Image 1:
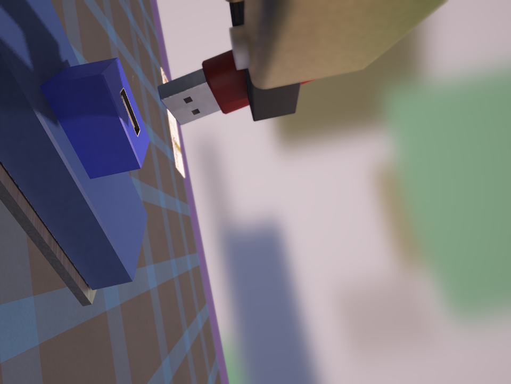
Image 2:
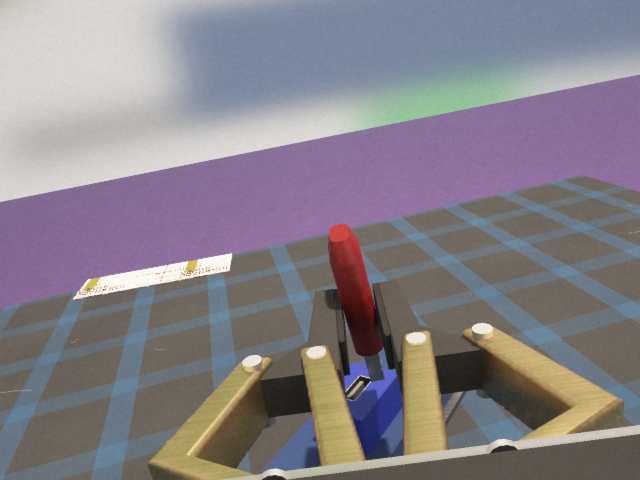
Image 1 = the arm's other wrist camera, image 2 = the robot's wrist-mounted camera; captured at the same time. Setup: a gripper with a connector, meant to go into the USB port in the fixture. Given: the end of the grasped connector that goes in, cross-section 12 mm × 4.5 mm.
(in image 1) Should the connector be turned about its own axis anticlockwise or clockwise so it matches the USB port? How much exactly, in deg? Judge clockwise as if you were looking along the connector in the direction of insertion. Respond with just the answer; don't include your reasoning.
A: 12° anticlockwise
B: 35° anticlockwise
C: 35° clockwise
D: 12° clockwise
C

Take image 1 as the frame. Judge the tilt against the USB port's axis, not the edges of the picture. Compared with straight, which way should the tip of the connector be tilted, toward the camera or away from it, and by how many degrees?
Toward the camera, 3°

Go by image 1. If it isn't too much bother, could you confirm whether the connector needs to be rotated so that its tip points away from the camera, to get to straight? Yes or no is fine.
No

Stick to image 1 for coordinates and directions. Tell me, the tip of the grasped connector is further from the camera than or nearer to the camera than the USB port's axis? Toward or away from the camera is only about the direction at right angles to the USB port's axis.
Nearer

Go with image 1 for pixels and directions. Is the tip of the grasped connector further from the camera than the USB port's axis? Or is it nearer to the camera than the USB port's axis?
Nearer

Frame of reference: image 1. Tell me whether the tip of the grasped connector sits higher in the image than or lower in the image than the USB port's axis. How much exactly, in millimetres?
Lower, 0.6 mm
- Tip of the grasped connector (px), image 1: (169, 107)
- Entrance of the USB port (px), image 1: (130, 112)
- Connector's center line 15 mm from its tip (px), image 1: (224, 85)
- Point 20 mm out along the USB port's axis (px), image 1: (199, 98)
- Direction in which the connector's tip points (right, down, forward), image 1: [-0.94, 0.34, 0.07]
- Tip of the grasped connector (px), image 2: (375, 367)
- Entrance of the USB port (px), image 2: (357, 388)
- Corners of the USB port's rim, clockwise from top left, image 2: (359, 375), (372, 379), (354, 400), (341, 397)
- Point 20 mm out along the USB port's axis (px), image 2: (349, 338)
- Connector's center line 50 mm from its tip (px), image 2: (340, 236)
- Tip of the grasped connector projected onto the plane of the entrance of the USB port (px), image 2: (380, 400)
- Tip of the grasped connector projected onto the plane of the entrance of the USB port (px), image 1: (119, 117)
